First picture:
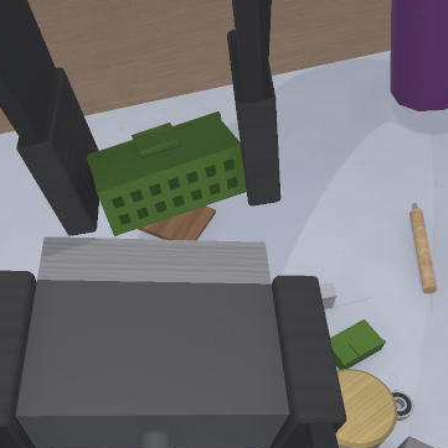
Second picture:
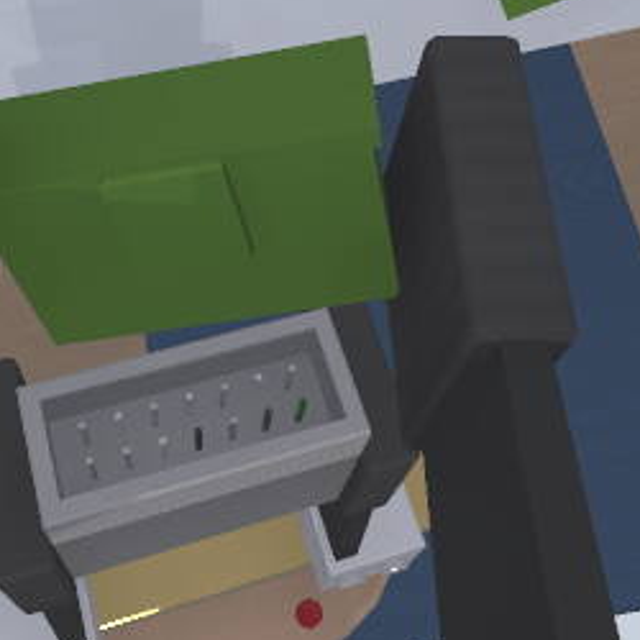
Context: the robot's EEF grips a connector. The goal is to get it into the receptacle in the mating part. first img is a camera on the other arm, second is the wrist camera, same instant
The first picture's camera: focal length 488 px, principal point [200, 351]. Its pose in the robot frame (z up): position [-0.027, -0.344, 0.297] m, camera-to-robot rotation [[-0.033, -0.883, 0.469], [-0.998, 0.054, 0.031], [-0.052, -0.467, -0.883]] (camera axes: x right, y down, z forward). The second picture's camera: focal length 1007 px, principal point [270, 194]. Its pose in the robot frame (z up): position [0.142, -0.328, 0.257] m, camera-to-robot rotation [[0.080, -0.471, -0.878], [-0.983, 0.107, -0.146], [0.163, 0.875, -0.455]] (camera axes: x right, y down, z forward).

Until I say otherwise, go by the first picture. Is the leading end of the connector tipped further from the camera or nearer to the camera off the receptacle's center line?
Nearer
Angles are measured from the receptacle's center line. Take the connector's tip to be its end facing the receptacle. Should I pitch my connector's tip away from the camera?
Yes.
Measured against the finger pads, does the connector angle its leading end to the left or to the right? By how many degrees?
15 degrees right
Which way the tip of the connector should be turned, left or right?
It should be turned to the left.
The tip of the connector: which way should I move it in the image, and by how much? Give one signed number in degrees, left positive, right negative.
11°
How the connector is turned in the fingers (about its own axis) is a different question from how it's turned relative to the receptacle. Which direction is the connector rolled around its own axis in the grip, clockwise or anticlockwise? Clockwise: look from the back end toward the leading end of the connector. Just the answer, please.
Clockwise
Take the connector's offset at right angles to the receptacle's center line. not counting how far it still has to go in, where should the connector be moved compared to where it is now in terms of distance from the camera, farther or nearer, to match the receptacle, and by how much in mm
nearer, 4.1 mm
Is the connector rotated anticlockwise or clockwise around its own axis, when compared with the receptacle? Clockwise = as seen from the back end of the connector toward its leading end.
Clockwise
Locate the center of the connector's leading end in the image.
[176, 192]
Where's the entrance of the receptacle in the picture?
[156, 268]
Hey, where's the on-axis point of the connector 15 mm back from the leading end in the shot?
[163, 165]
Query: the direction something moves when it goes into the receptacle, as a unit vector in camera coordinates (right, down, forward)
[0.04, 0.87, -0.50]
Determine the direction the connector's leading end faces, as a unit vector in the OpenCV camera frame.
[0.25, 0.66, -0.71]
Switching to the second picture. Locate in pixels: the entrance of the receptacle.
[194, 409]
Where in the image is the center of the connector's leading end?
[225, 277]
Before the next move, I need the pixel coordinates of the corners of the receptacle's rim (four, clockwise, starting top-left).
[39, 400], [315, 327], [346, 417], [59, 500]
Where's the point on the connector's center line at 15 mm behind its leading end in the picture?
[184, 168]
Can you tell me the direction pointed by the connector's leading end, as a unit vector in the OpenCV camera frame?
[0.20, 0.67, 0.71]
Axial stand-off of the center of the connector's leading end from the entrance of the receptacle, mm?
24.6 mm
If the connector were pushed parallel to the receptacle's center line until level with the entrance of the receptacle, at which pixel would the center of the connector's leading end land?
[219, 367]
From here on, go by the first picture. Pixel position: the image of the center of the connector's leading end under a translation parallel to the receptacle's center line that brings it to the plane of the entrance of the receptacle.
[178, 281]
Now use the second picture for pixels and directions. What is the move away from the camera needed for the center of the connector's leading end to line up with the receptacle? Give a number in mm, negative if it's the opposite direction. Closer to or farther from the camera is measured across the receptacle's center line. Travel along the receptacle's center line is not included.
-5.0
